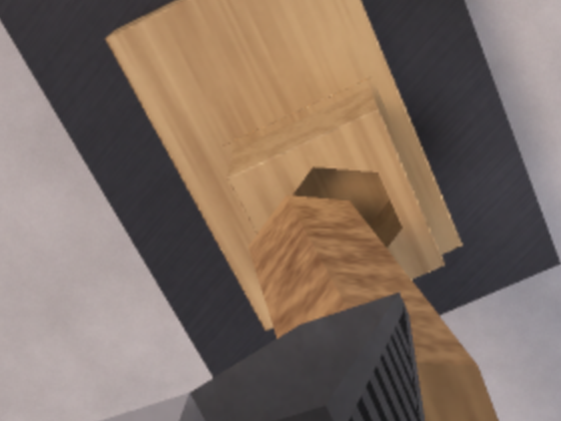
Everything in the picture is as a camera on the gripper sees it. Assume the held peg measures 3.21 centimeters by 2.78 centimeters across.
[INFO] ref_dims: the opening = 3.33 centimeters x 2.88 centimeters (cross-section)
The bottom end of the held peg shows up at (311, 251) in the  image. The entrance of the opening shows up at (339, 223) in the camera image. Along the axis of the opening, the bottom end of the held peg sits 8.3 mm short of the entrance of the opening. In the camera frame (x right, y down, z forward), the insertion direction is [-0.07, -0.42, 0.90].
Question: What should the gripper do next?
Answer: Swing the held peg's rear end 8° to the left and 2° away from the viewer, pivoting on its tip. Turn it 3° anticlockwise, as seen from its rear end. Shift the held peg 0.0082 m to the right and 0.0035 m toward the viewer. Then slide it straight in.
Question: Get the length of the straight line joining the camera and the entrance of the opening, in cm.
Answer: 23.3 cm
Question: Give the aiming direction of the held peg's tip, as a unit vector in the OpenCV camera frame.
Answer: [-0.20, -0.36, 0.91]
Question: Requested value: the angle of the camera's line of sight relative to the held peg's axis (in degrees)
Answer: 20
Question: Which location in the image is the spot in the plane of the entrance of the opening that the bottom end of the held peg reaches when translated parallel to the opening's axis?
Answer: (310, 239)
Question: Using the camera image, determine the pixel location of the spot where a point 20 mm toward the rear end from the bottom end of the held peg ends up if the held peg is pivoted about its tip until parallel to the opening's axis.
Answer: (313, 282)
